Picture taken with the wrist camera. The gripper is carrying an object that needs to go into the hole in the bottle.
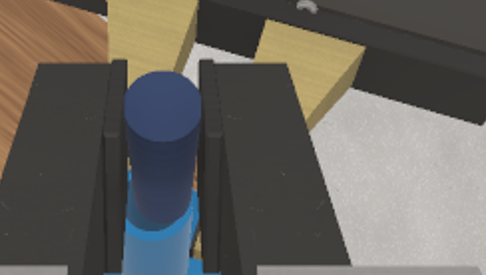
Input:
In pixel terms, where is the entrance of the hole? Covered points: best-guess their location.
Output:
[152, 200]
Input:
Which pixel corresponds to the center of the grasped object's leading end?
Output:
[162, 195]
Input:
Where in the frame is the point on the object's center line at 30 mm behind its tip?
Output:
[162, 123]
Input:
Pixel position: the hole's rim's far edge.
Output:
[152, 171]
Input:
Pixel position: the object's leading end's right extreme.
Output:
[191, 195]
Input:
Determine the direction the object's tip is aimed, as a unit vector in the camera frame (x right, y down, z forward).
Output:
[-0.01, 0.57, 0.82]
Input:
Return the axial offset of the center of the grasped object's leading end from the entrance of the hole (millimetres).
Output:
5 mm
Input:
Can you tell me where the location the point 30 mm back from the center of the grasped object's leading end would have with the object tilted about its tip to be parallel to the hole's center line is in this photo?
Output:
[162, 123]
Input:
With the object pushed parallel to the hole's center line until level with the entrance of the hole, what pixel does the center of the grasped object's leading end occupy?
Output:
[162, 205]
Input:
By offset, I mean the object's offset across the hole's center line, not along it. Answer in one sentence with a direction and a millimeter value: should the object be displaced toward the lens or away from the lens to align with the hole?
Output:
It should be displaced 1 mm away from the lens.
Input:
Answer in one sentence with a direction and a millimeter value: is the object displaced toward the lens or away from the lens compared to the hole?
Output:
It is displaced 1 mm toward the lens.
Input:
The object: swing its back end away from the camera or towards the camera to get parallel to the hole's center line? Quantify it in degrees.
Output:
0°
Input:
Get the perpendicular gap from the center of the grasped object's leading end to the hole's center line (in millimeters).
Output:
2 mm
